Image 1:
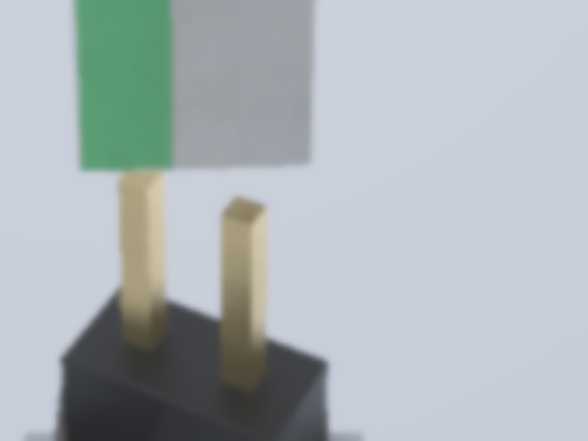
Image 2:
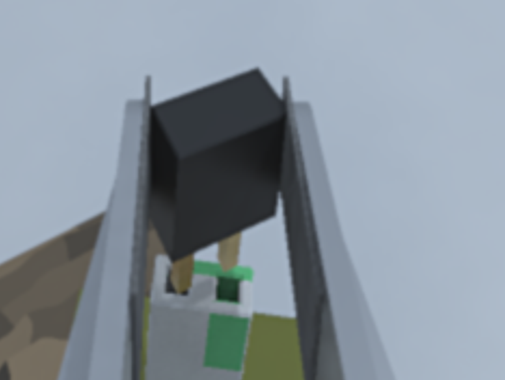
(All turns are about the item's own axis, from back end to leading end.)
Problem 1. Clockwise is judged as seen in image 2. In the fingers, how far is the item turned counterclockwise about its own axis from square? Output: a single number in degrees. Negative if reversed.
26.3
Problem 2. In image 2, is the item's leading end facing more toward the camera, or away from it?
Away
